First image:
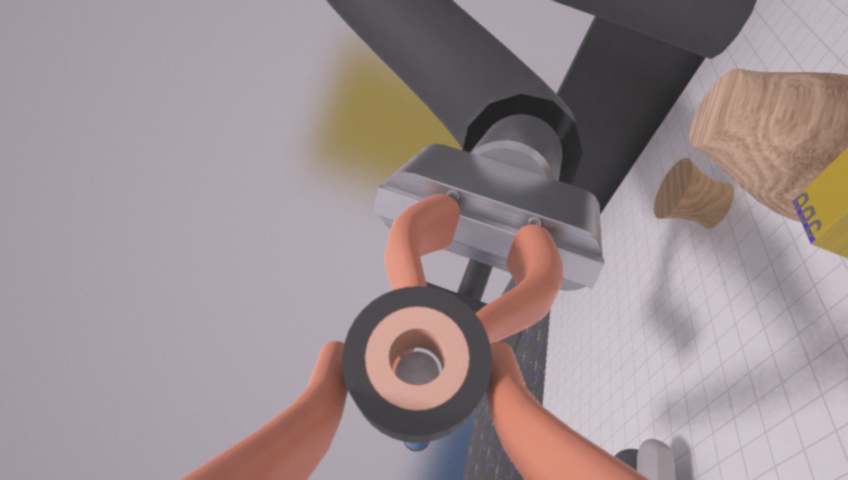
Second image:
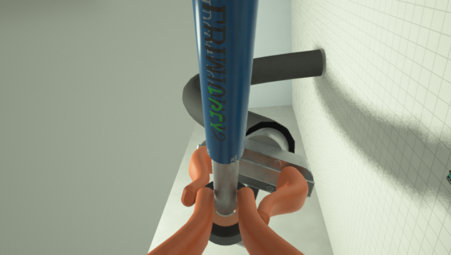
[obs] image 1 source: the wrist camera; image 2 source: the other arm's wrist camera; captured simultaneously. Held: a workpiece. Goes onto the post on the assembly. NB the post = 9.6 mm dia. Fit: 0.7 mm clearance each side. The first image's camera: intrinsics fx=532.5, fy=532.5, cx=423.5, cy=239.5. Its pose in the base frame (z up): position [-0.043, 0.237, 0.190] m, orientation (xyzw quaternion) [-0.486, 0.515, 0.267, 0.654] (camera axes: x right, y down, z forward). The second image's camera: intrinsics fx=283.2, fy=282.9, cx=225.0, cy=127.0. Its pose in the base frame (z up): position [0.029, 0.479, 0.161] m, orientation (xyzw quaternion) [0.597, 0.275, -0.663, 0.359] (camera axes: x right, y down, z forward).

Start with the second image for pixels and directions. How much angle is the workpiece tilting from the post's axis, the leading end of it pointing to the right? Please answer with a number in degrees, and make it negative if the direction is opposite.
0.0

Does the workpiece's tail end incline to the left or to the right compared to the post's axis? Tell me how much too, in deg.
0.0 deg
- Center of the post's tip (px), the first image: (417, 373)
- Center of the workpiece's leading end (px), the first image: (417, 373)
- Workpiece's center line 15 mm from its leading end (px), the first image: (417, 356)
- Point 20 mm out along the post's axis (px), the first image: (417, 350)
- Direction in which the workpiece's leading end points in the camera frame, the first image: [-0.01, 0.44, 0.90]
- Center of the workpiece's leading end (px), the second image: (225, 205)
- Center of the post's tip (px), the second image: (225, 205)
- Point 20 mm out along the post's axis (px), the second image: (225, 219)
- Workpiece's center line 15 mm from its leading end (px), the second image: (225, 216)
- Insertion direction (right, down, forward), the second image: [0.00, -0.59, -0.80]
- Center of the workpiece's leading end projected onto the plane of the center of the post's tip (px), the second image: (225, 205)
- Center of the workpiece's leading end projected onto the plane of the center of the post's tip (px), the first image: (417, 373)

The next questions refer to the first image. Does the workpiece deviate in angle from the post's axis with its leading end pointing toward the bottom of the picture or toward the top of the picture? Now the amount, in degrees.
0.0 deg
